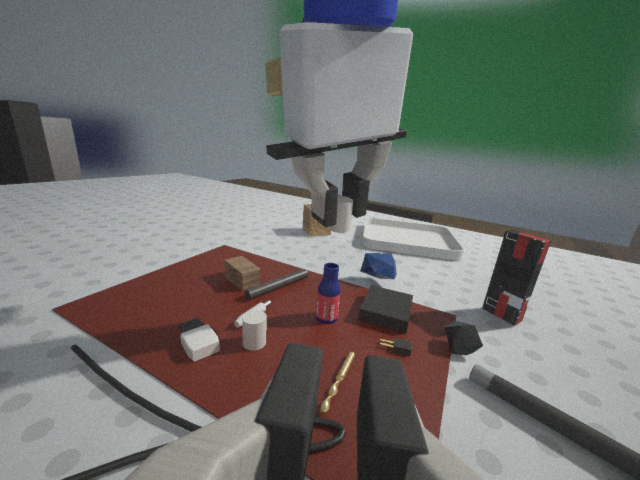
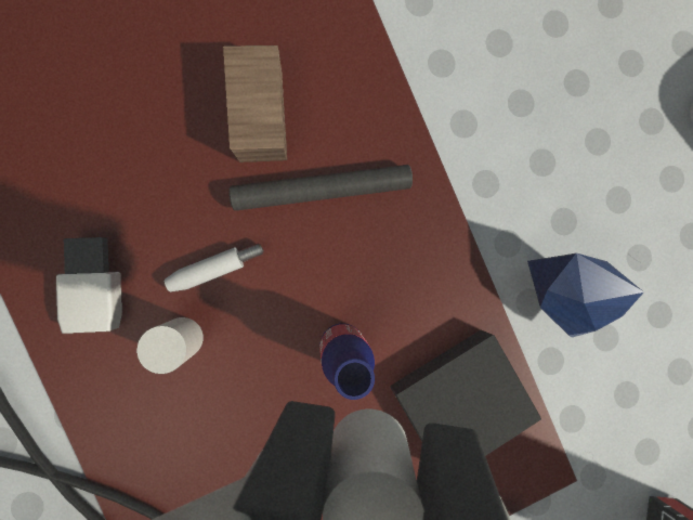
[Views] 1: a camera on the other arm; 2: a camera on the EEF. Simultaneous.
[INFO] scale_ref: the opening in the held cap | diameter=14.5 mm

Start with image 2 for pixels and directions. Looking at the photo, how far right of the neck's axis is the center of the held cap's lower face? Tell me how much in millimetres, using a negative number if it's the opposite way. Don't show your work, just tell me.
-2.0

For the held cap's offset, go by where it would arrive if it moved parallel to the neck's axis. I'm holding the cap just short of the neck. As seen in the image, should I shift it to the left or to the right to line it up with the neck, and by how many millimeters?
To the right, 2.0 mm

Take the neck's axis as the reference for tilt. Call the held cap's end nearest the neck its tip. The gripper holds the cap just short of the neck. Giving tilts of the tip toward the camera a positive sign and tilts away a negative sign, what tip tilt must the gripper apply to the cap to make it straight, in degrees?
-3°

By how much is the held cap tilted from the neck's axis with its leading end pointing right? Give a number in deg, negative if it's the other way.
8

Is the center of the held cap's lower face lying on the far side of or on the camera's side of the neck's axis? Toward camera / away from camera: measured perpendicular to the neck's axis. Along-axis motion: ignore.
far side

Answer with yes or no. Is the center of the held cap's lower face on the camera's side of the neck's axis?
no

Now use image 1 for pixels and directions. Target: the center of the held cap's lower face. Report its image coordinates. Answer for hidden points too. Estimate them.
(339, 228)

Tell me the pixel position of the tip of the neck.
(331, 265)

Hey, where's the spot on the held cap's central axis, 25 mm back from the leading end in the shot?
(341, 200)

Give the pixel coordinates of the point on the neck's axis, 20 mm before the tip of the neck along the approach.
(333, 244)

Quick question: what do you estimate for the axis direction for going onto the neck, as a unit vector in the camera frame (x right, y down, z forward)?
[-0.07, 0.94, 0.34]

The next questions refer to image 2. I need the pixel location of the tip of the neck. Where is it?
(354, 379)

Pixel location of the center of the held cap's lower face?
(368, 445)

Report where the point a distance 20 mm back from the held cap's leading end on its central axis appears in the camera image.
(372, 501)

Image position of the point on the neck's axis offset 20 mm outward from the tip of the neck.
(361, 400)

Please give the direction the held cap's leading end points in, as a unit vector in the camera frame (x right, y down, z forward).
[0.02, -0.09, 1.00]

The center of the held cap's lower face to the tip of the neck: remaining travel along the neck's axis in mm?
36.7 mm

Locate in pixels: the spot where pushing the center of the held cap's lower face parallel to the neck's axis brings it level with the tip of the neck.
(353, 395)

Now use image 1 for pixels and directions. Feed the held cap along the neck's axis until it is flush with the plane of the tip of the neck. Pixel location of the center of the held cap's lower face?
(335, 267)
